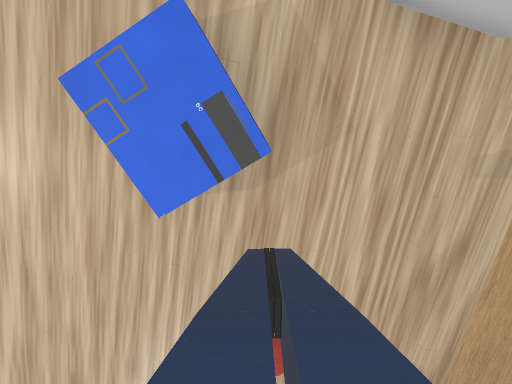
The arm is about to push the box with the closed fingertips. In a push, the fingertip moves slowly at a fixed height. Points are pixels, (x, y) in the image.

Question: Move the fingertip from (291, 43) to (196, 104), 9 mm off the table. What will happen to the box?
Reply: It slides along with almost no turn.
